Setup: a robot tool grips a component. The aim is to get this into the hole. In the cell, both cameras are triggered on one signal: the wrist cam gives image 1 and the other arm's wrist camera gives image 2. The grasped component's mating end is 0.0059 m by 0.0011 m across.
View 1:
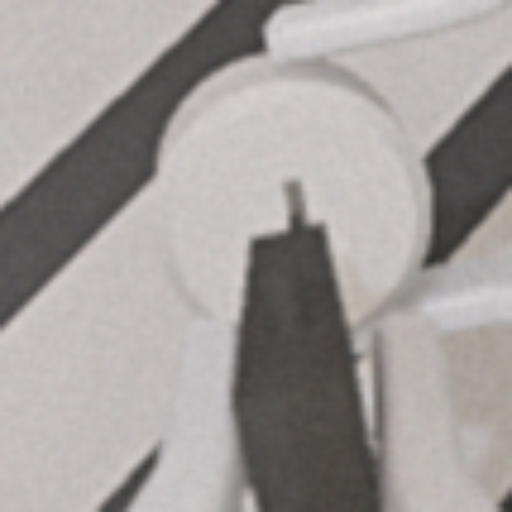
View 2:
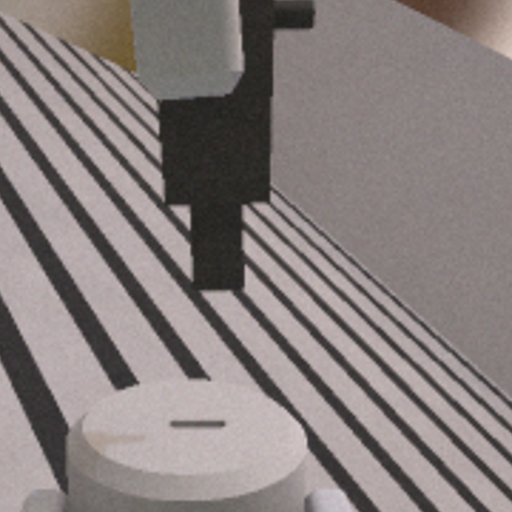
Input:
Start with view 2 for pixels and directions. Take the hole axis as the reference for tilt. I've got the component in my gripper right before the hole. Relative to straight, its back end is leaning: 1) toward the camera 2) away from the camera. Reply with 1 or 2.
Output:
2

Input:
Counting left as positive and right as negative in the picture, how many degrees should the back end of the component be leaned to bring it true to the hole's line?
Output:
-2°

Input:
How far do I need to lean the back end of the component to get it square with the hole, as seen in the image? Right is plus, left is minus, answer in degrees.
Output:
2°

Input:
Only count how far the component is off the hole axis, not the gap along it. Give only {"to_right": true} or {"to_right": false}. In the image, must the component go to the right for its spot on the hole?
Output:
{"to_right": false}
